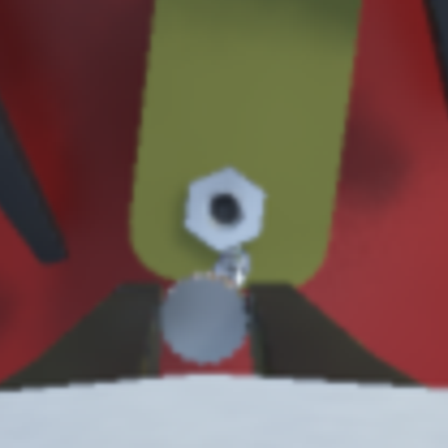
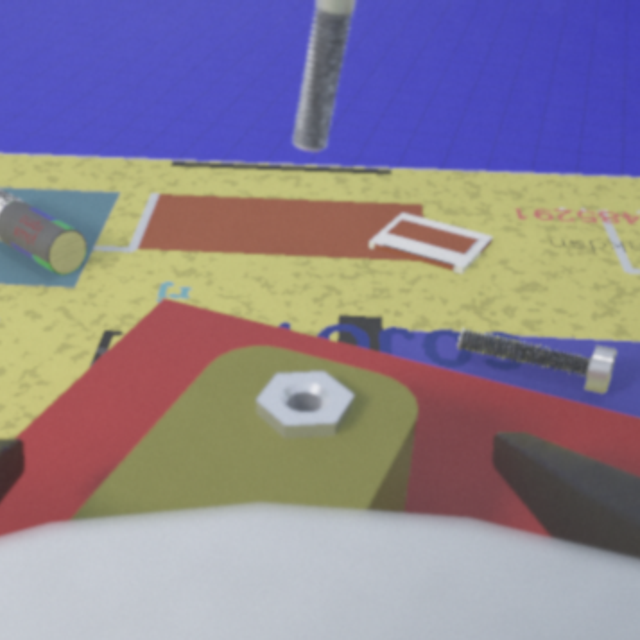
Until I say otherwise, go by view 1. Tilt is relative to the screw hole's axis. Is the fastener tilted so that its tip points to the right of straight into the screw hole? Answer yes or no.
yes

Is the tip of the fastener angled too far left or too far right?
Too far right

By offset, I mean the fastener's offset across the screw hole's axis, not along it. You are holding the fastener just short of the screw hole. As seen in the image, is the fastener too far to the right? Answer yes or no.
Yes

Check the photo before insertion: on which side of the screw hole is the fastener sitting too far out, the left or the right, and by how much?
The right, 0.8 mm

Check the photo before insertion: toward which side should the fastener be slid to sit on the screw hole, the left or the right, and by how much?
The left, 0.8 mm
